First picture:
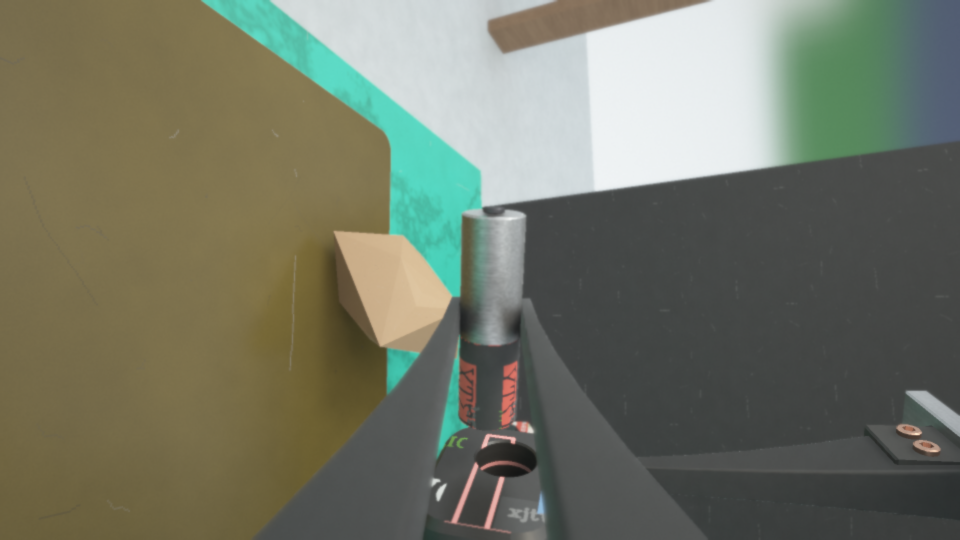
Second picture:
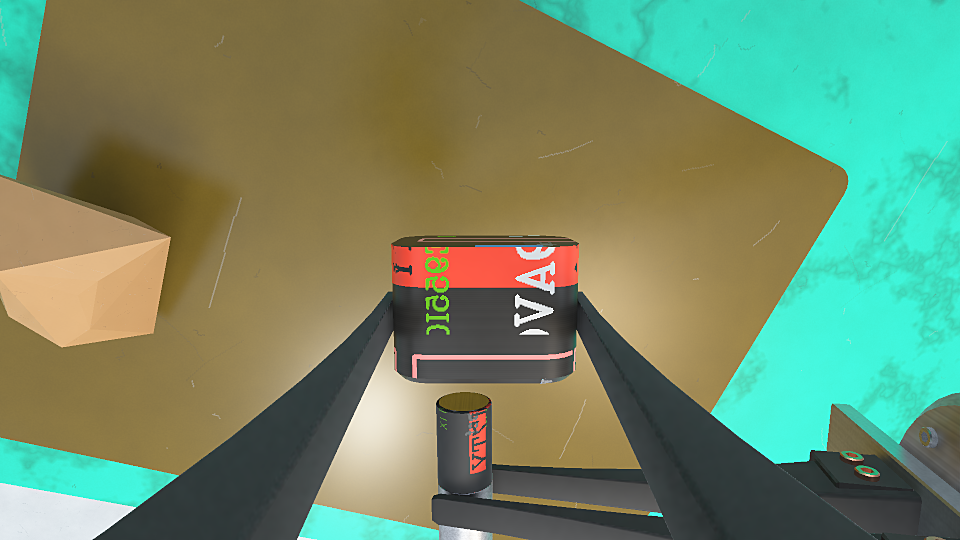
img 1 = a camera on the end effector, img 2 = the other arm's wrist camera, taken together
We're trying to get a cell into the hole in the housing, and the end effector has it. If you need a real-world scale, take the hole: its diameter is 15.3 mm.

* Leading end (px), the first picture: [487, 416]
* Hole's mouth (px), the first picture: [506, 457]
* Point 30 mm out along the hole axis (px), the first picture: [510, 345]
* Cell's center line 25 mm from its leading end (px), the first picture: [490, 319]
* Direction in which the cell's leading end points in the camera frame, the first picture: [-0.03, 0.97, 0.26]
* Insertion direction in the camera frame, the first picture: [-0.02, 0.97, 0.25]
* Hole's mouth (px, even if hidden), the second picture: [459, 365]
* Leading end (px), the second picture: [463, 401]
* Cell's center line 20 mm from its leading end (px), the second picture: [464, 473]
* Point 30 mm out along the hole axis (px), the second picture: [460, 479]
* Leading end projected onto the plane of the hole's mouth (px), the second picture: [463, 359]
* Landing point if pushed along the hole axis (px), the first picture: [486, 456]
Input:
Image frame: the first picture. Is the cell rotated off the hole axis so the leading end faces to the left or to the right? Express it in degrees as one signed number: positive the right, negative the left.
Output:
-0.4
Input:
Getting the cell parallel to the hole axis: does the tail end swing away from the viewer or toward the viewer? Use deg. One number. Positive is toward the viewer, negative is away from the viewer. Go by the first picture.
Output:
-0.5
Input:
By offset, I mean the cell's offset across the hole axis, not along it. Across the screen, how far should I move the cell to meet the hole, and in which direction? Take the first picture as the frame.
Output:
5.0 mm to the right
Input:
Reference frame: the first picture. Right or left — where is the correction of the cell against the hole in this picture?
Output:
Right
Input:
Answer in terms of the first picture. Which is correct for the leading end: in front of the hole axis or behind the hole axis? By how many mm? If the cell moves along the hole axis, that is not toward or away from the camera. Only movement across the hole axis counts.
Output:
0.1 mm behind
